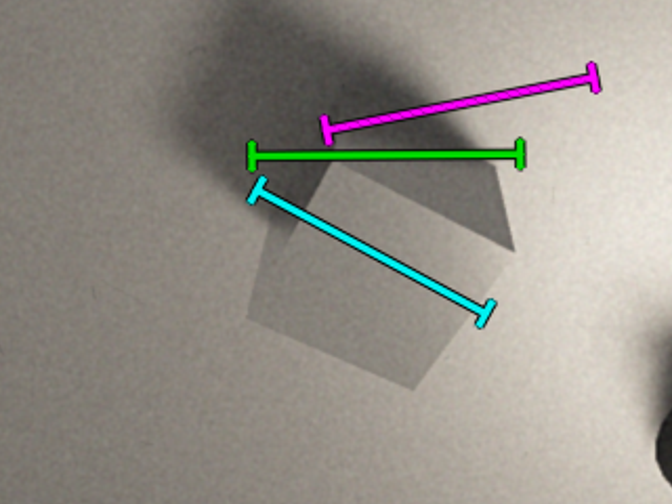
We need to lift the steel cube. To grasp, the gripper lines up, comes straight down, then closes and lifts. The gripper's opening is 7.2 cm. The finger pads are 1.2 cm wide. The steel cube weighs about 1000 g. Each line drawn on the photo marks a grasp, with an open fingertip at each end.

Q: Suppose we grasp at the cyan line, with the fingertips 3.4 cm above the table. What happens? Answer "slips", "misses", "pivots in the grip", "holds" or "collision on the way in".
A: holds
